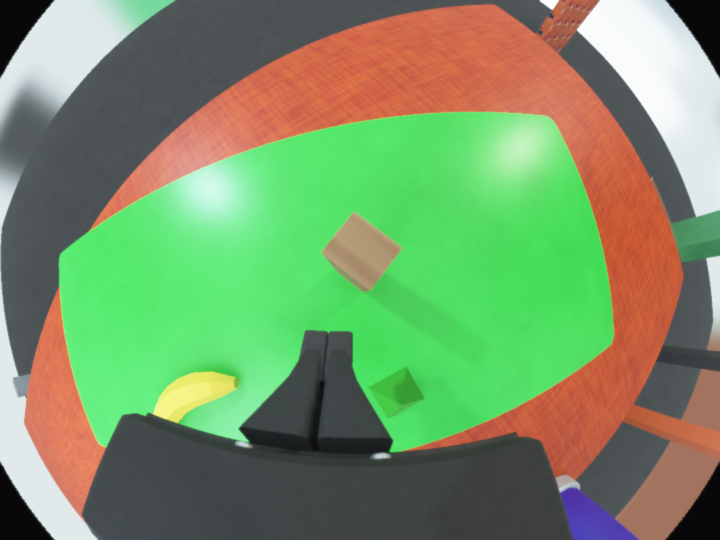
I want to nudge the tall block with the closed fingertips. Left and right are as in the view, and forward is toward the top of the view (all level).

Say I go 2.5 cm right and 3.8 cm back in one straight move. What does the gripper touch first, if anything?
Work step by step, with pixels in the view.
Path of the gripper's tip: [329, 345] to [386, 423]
Height above the table: 6.4 cm to 6.4 cm
Nothing is in the way.
Answer: Nothing
